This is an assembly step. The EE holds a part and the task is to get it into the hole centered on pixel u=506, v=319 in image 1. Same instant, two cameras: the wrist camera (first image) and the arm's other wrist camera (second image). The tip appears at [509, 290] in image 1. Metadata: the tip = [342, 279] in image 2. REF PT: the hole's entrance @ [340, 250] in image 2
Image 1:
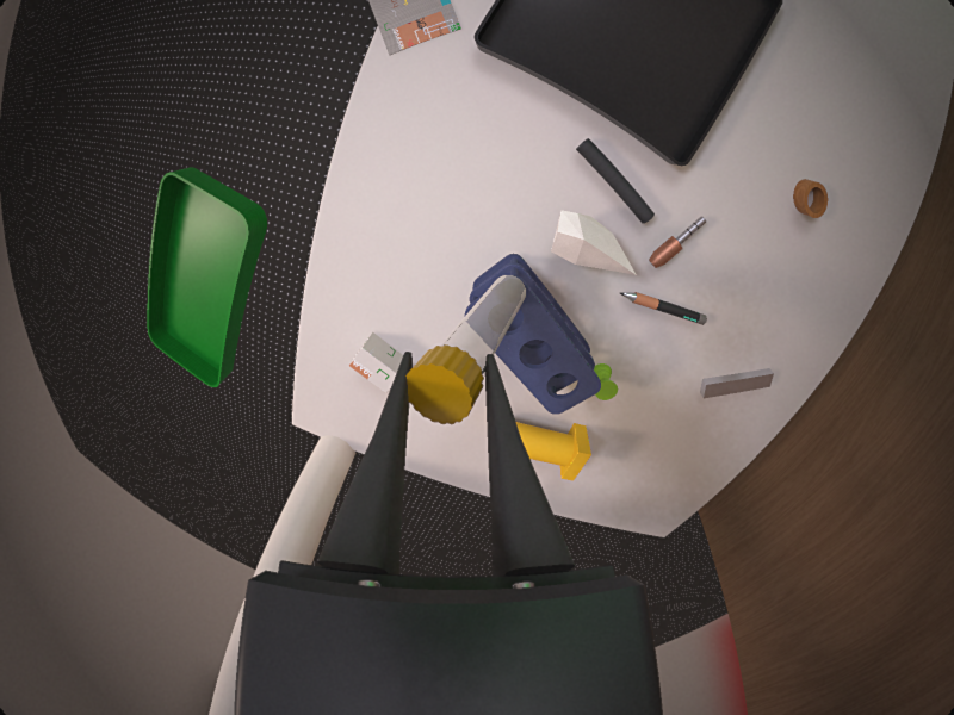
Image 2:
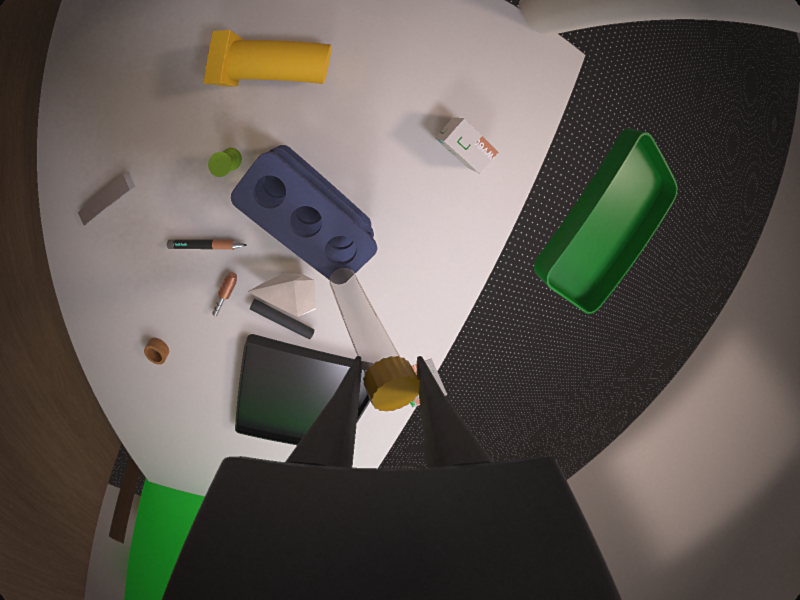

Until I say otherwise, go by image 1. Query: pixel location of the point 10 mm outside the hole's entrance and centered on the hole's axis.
[505, 326]

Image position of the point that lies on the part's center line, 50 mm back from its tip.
[486, 323]

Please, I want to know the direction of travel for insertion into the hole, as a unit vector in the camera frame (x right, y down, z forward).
[0.09, -0.53, 0.84]

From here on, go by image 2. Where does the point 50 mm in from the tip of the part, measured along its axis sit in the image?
[360, 318]

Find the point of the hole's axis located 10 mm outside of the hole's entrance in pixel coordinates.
[340, 256]

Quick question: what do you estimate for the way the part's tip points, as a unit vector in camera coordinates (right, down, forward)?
[-0.37, -0.54, 0.75]

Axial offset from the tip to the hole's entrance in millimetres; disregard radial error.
4 mm

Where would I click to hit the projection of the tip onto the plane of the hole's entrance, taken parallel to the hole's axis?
[342, 276]

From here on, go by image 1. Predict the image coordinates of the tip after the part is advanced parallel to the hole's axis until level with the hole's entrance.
[509, 288]

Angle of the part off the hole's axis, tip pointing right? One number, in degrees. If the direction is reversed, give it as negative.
12

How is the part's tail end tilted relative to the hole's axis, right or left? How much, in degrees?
Left, 12°

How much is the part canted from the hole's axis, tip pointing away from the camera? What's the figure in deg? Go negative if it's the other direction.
2

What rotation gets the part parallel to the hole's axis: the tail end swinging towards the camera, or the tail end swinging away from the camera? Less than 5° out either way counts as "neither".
neither

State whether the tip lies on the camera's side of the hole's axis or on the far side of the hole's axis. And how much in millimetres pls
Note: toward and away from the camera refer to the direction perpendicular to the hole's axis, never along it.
Camera's side, 22 mm

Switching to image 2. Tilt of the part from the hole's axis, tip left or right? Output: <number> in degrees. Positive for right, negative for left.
-12
